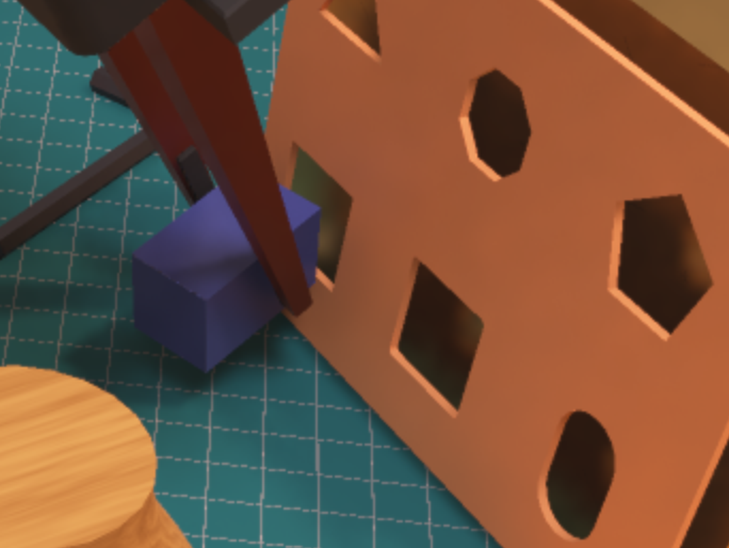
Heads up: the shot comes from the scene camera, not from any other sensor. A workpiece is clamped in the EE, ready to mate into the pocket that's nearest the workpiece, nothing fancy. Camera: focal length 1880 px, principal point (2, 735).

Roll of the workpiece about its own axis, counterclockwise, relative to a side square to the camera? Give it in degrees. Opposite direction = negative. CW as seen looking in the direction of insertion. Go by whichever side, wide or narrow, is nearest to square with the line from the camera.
35
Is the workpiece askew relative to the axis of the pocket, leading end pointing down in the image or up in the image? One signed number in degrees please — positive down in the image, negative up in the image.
-20
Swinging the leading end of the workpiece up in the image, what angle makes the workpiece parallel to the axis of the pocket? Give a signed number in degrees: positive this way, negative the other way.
-20
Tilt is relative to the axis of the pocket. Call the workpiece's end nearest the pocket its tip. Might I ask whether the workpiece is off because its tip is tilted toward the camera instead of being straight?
No
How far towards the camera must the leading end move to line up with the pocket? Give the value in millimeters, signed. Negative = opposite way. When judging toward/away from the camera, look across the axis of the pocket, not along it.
4.0
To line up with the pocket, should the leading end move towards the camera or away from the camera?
Towards
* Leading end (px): (281, 223)
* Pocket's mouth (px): (312, 216)
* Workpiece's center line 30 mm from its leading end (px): (177, 307)
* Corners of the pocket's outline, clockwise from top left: (292, 139), (353, 197), (332, 292), (274, 233)
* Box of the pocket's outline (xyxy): [274, 139, 353, 292]
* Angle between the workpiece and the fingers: 71 degrees
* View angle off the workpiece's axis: 54 degrees
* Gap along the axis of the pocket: 4.7 mm
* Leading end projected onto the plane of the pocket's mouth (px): (301, 218)
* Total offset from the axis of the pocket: 4.0 mm
